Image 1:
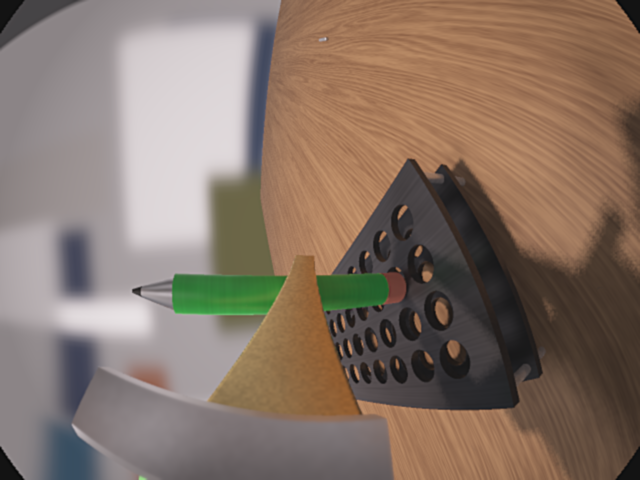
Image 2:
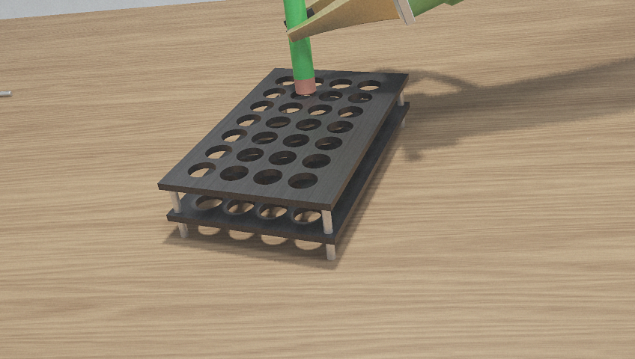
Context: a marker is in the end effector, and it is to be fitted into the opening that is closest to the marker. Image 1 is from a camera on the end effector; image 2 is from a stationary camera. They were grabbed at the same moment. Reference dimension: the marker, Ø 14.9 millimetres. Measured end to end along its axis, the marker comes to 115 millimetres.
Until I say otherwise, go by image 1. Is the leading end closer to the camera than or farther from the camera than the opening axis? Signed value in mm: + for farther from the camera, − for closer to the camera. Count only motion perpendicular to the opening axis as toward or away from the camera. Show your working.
Image 1: leading end at [397, 287], opening at [395, 283]
Image 2: leading end at [306, 92], opening at [302, 94]
Let g be the gap along the axis, d the offset away from image 1's camera, and s the offset downward in image 1
s ≈ 2.0 mm
In image 1 it looks -0.6 mm out along the axis: 0.81 g + 0.58 d - 0.01 s = -0.6
In image 2 it looks 1.1 mm out along the axis: 0.91 g - 0.31 d - 0.26 s = 1.1
Solving: g = 1.0 mm, d = -2.4 mm
Answer: -2.4
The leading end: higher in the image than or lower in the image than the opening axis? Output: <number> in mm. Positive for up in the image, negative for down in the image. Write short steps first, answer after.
Leading end at [397, 287], opening at [395, 283]
Gap along the axis ≈ 1.0 mm
Pushed straight in, it lands at [398, 287]
Its miss has a component of 4.0 px down in the image
Scale that way ≈ 1.99 px/mm
Offset = 4.0 / 1.99 = 2.0 mm
Answer: -2.0
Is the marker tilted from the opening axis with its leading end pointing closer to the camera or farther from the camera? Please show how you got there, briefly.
Leading end at [397, 287]
50 mm back along its center line: [299, 293]
If it were straight, that would be at [297, 305]
The difference has a component of 2.4 px closer to the camera
At about 0.51 px/mm, that's 2.4 / 0.51 = 4.7 mm
Its rear end leans asin(4.7 / 50) = 5° that way, so its leading end points farther from the camera
Answer: Farther
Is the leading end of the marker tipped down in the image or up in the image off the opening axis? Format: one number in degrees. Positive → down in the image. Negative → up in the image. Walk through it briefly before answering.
Leading end at [397, 287]
50 mm back along its center line: [299, 293]
If it were straight, that would be at [297, 305]
The difference has a component of 10.7 px up in the image
At about 2.47 px/mm, that's 10.7 / 2.47 = 4.3 mm
Its rear end leans asin(4.3 / 50) = 5° that way, so its leading end points down in the image
Answer: +5
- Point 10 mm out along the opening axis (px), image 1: [378, 286]
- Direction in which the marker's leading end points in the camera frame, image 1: [0.92, 0.04, 0.38]
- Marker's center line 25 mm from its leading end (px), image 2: [301, 58]
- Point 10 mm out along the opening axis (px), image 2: [300, 81]
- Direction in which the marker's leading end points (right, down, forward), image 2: [0.12, 0.90, 0.42]
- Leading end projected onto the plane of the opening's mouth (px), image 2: [306, 93]
